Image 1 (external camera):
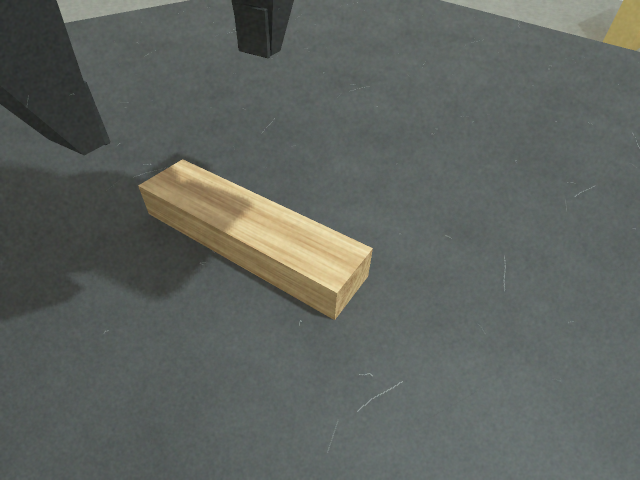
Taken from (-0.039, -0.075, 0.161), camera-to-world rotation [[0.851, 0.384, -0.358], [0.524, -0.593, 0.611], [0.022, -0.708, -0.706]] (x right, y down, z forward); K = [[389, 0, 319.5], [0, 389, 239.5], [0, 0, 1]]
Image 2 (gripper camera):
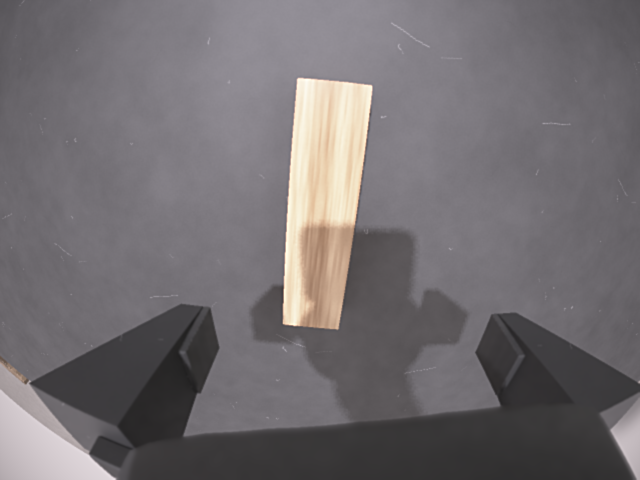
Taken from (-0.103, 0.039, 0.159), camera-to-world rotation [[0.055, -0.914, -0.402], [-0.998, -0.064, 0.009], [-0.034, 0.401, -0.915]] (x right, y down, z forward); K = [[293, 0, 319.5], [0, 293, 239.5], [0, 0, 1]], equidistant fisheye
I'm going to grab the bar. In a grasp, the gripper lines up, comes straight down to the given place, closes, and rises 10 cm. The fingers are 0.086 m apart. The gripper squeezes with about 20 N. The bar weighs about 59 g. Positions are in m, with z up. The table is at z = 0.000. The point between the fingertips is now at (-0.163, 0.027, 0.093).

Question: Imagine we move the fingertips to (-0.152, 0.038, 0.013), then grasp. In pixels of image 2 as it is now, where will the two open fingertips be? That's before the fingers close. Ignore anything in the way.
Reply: (246, 211) and (407, 217)

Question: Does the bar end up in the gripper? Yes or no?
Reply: Yes
